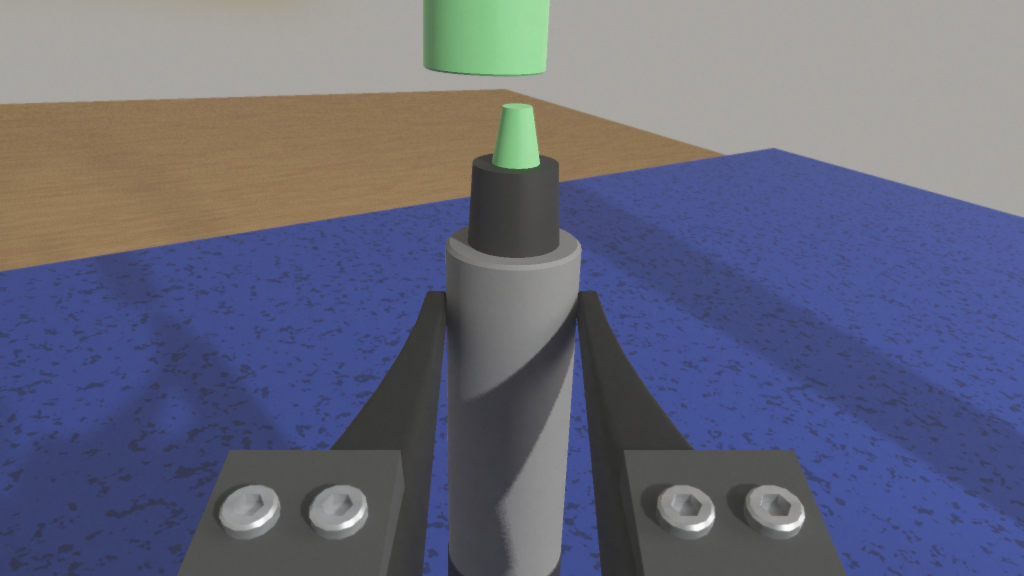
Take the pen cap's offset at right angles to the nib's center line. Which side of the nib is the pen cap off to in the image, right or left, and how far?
Left, 5.0 mm
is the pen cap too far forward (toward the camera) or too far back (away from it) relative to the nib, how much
too far back, 3.1 mm
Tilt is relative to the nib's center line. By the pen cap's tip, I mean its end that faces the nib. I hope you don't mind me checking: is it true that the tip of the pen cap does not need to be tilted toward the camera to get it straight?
Yes
